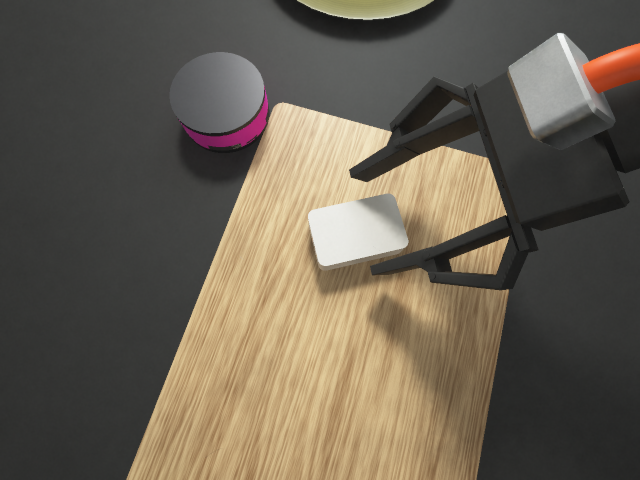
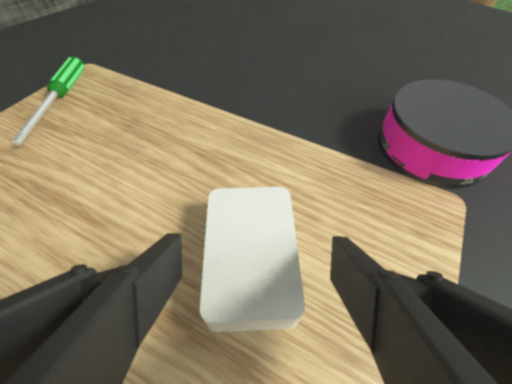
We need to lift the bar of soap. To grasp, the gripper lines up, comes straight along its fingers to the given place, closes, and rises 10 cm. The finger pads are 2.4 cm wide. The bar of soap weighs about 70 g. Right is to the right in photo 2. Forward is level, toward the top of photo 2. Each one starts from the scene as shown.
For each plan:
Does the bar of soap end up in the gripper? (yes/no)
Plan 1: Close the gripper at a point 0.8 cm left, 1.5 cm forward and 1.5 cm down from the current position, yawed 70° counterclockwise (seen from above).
no
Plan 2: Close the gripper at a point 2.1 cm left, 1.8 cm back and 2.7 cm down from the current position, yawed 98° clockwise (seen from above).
no
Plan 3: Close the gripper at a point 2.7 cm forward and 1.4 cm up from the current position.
no
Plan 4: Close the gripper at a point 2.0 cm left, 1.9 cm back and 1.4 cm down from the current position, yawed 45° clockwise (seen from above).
no
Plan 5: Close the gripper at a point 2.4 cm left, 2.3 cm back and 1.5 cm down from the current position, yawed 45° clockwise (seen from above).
no
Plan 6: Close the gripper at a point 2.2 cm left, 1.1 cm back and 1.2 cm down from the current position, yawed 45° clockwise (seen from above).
no
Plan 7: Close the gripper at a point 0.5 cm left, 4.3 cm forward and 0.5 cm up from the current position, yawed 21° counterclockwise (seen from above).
no
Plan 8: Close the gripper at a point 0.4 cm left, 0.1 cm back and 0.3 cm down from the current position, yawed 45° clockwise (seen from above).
no
